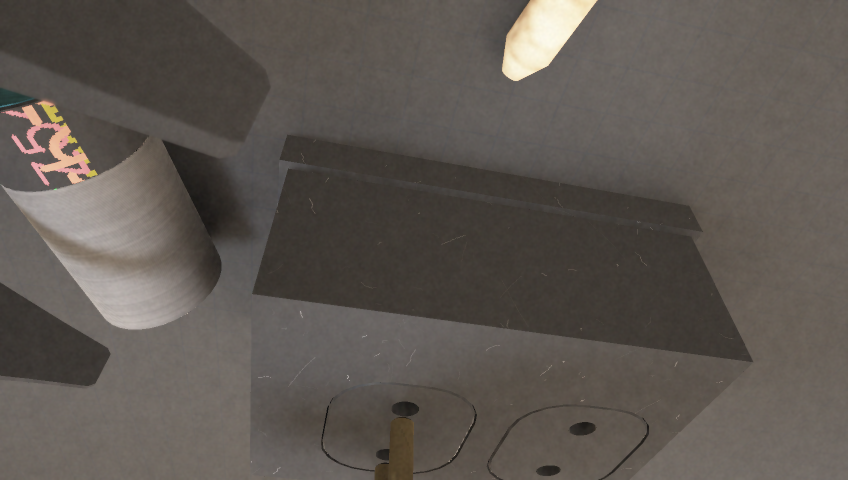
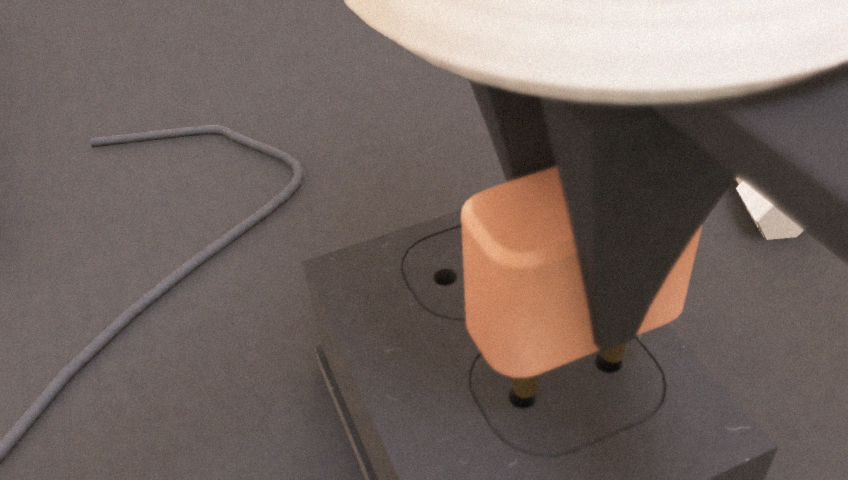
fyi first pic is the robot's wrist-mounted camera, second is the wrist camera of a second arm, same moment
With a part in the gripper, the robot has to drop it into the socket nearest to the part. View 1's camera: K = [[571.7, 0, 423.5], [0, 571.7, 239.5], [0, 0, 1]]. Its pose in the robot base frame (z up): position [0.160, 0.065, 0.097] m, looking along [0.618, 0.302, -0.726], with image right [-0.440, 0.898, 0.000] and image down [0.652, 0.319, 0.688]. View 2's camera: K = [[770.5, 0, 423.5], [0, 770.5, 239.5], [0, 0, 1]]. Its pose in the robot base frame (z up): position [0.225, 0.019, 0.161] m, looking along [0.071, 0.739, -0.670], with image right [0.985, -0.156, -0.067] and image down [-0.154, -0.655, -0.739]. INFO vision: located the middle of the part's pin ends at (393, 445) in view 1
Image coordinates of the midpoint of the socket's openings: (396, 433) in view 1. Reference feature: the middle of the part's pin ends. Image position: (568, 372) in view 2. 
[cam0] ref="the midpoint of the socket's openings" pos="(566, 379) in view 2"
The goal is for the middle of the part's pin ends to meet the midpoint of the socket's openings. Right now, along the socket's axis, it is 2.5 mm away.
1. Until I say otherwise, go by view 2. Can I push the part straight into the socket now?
Yes. It's lined up and straight, so slide it straight in.
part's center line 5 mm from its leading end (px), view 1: (392, 469)
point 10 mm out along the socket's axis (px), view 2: (569, 345)
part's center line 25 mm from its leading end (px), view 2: (577, 279)
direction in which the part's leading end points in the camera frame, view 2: [0.07, 0.74, 0.67]
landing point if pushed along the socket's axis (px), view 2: (568, 380)
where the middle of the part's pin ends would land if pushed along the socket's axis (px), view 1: (393, 433)
